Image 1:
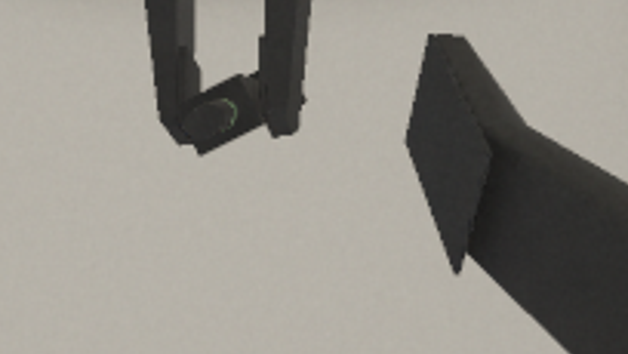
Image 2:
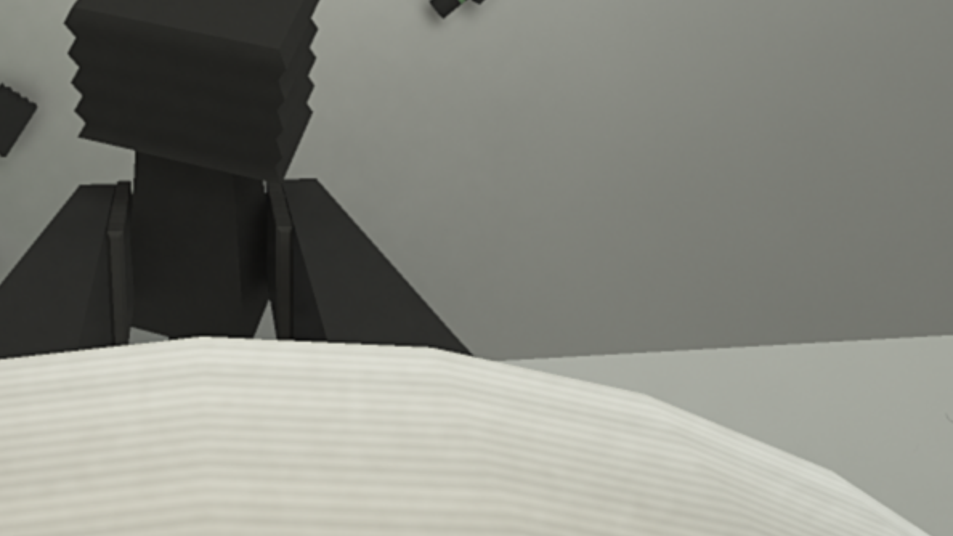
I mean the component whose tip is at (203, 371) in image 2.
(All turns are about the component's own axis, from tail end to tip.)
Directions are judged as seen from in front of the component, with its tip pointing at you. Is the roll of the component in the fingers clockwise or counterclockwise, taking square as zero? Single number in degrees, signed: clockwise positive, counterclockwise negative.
-21
